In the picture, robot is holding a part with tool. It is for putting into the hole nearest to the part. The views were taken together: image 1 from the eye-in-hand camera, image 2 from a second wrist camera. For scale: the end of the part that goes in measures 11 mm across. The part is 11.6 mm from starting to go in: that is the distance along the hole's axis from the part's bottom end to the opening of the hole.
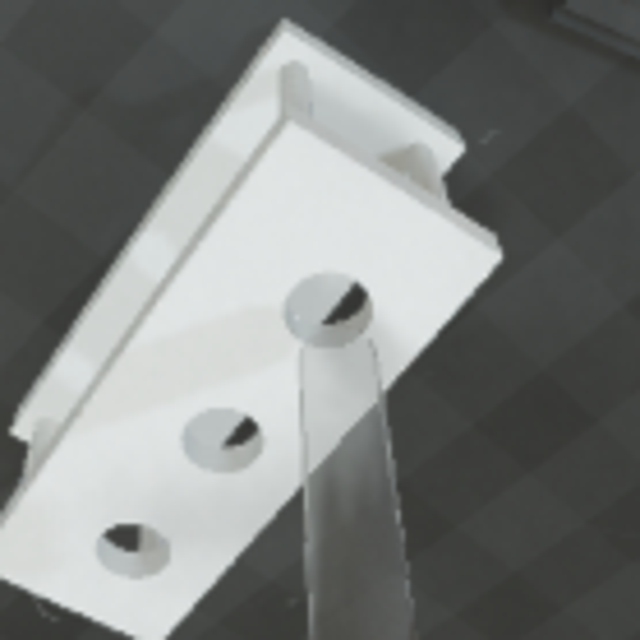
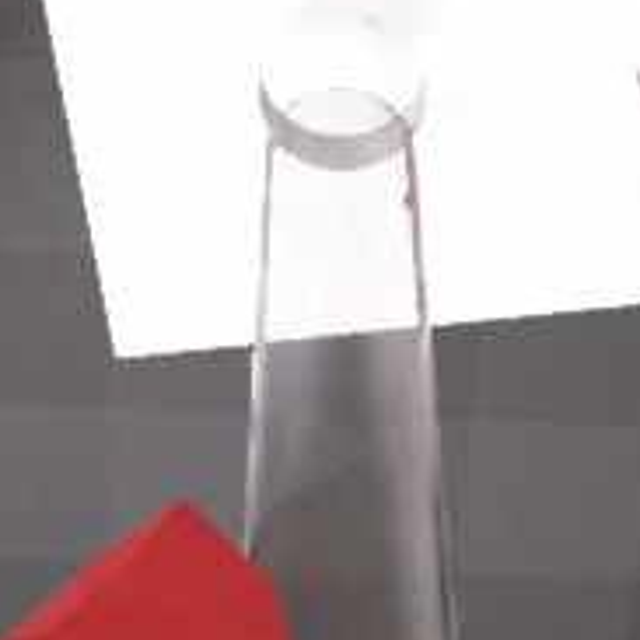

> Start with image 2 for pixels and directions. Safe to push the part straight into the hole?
Yes. It's lined up and straight, so slide it straight in.
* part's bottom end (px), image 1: [337, 357]
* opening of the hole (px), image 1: [328, 311]
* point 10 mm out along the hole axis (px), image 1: [331, 350]
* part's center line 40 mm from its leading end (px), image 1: [356, 567]
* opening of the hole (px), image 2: [342, 93]
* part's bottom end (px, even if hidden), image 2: [339, 153]
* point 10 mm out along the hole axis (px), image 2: [344, 151]
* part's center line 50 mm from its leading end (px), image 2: [347, 570]
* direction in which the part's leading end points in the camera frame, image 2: [0.00, -0.59, 0.80]
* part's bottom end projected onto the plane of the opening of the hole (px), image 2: [337, 86]
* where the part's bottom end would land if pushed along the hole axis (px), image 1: [333, 311]
